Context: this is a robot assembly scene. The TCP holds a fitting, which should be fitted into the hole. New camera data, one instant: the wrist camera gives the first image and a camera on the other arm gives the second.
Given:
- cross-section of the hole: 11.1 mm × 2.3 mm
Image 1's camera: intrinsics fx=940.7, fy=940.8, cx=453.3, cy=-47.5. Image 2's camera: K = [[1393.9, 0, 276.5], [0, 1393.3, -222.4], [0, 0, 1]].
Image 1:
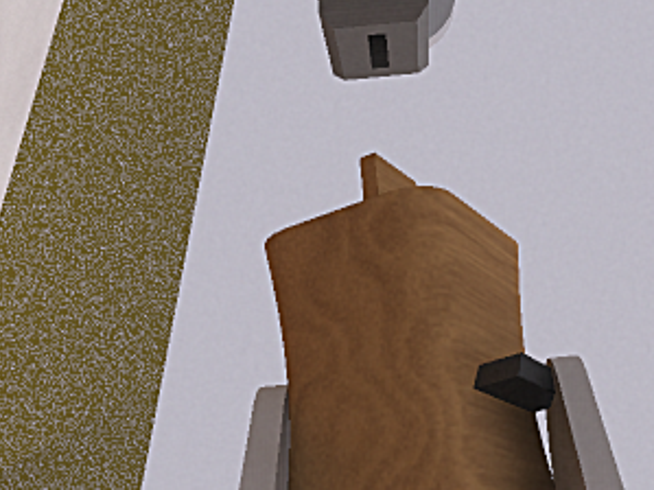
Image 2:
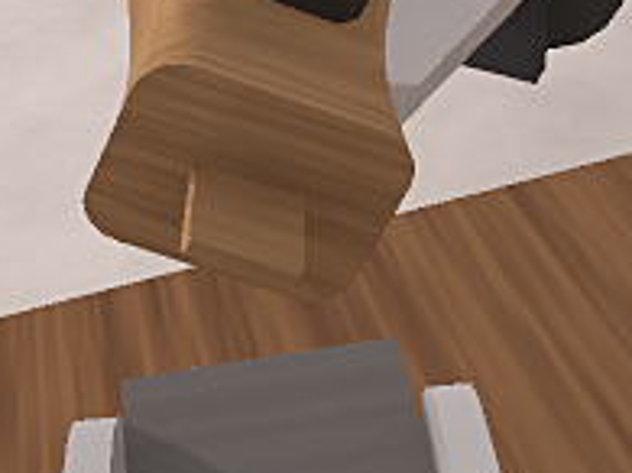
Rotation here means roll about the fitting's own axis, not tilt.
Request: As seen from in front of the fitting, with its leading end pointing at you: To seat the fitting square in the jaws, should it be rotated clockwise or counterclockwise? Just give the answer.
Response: Counterclockwise
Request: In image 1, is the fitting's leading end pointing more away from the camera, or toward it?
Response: Away
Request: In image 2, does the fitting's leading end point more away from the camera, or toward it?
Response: Toward
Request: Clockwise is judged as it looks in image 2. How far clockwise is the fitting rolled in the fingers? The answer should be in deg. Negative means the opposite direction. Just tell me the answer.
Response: +26
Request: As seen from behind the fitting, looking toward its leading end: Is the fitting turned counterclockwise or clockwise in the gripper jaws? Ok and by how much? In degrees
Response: 26 degrees counterclockwise
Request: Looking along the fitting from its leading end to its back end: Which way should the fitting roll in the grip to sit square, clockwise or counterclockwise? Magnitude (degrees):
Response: 26 degrees counterclockwise
